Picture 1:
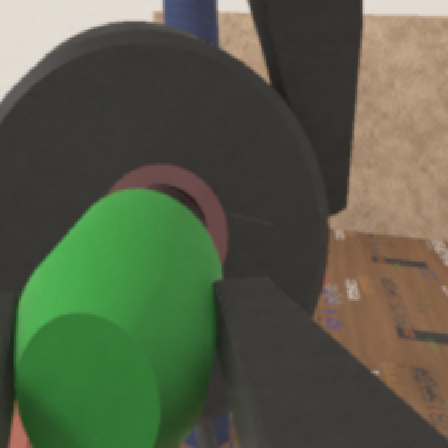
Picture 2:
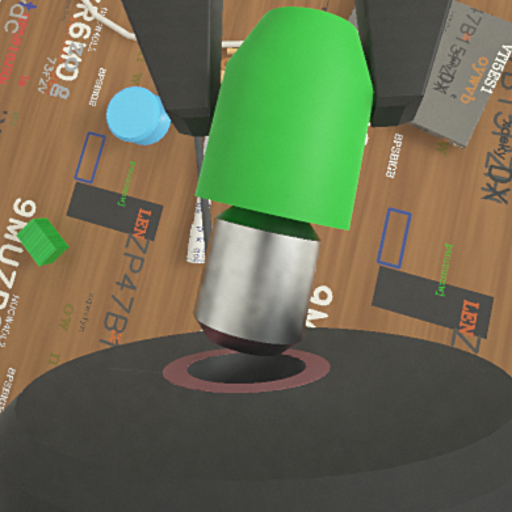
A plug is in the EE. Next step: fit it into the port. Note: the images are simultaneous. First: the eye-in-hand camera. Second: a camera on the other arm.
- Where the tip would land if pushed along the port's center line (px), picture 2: (244, 370)
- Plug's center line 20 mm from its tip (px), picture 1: (131, 299)
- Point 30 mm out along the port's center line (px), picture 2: (241, 102)
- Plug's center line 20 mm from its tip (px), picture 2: (282, 160)
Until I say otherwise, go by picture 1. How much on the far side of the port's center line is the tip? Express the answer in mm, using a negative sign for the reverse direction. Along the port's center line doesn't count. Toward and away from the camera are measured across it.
-1.5
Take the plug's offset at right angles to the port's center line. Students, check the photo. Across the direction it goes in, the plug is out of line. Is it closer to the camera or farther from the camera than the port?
Closer
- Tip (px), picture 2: (244, 341)
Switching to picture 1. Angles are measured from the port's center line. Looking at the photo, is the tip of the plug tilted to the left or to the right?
To the right.
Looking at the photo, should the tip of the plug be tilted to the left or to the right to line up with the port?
To the left.
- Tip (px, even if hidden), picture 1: (163, 231)
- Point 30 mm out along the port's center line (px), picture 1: (189, 365)
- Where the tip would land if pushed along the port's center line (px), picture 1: (161, 223)
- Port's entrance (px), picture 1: (161, 234)
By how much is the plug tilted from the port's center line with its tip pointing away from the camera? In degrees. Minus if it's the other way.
4
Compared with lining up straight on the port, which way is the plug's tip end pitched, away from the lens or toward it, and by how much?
Away from the lens, 4°
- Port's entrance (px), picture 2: (246, 366)
